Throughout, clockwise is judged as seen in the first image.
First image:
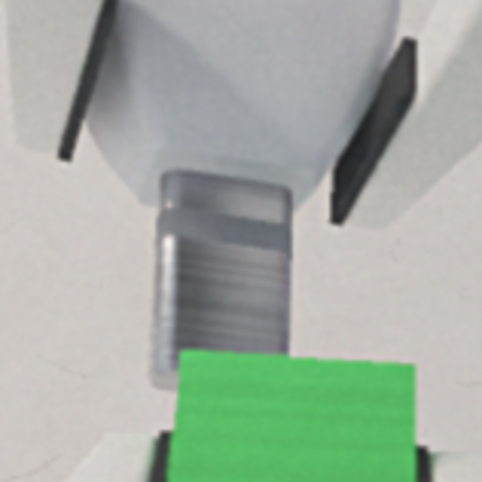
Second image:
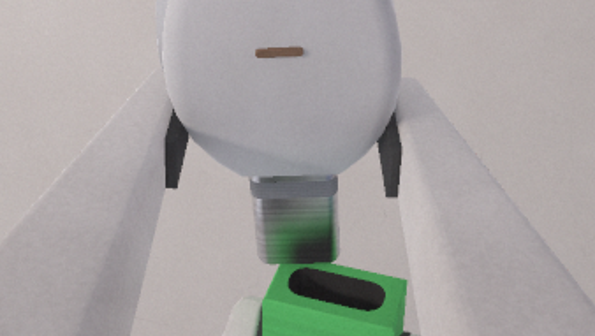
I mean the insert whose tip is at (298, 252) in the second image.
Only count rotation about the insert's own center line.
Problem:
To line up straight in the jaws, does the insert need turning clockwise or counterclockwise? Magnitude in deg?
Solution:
0°
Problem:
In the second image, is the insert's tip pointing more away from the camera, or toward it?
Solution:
Away
